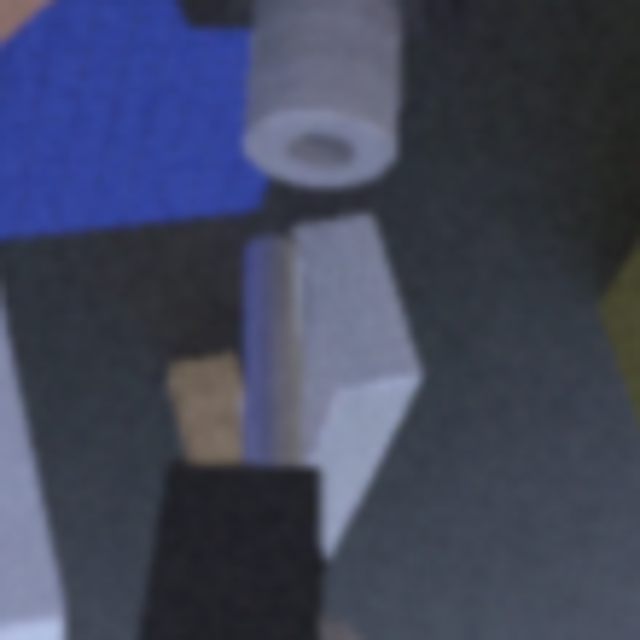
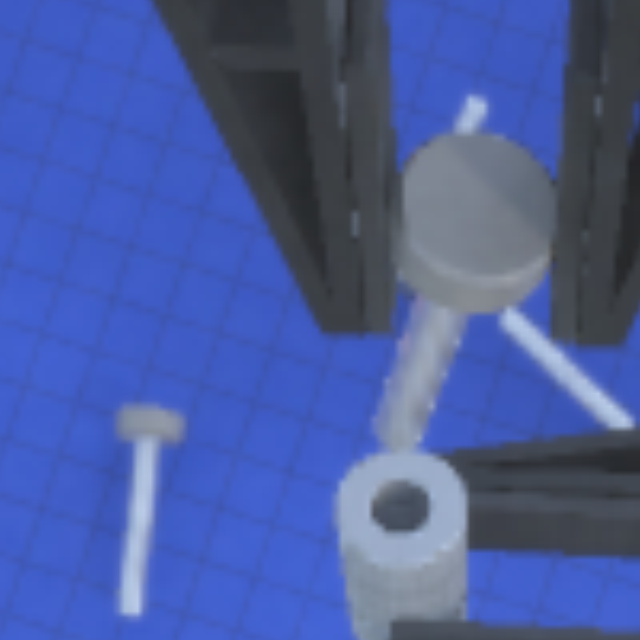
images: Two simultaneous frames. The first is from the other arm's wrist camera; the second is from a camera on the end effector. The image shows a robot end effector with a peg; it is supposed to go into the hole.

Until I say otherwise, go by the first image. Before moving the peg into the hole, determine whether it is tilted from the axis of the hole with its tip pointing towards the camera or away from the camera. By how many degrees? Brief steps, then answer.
If it were straight, the peg would be seen about 65° from end-on
It's seen about 54° from end-on
Its rear end leans 65 - 54 = 11° towards the camera, so its tip points away from the camera
So: Away, 11°

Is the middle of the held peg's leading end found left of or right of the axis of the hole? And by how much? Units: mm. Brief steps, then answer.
Tip at [272, 252], hole at [318, 153]
Gap along the axis ≈ 8.1 mm
Pushed straight in, it lands at [279, 152]
Its miss has a component of 39.0 px left
Scale that way ≈ 13.69 px/mm
Offset = 39.0 / 13.69 = 2.8 mm
So: Left, 2.8 mm
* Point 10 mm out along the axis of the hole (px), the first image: [310, 278]
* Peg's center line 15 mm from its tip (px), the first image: [272, 435]
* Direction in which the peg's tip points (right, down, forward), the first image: [-0.03, -0.84, 0.54]
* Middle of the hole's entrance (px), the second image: [401, 505]
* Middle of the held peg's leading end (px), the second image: [399, 427]
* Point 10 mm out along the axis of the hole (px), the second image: [396, 447]
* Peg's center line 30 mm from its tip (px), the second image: [468, 238]
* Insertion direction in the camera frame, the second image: [-0.02, 0.36, 0.93]
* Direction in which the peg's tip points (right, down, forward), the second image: [-0.21, 0.27, 0.94]
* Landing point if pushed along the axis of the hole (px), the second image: [402, 475]

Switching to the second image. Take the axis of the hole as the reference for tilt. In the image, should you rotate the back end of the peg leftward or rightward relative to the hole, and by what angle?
Leftward, 10°
